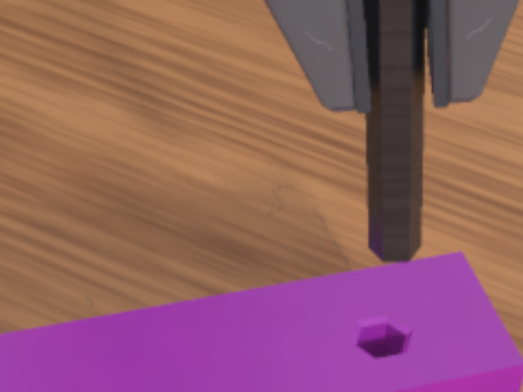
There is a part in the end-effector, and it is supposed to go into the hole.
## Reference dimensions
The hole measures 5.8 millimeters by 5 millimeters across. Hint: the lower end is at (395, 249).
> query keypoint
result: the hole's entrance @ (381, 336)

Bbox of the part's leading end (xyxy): [370, 233, 419, 265]
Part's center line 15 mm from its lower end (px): (394, 125)
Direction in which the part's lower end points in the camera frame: [-0.01, 0.63, 0.77]
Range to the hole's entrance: 13.5 cm
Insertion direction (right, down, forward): [-0.07, 0.65, 0.75]
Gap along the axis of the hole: 13 mm

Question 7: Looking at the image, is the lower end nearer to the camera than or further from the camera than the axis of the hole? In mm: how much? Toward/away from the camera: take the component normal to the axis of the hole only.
1 mm nearer

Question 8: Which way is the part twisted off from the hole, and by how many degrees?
Clockwise, 16°

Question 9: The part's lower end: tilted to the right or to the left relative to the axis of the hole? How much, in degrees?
4 deg right

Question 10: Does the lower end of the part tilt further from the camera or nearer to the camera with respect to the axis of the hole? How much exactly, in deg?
2 deg further

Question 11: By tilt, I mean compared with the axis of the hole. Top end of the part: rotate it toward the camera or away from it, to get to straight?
Away
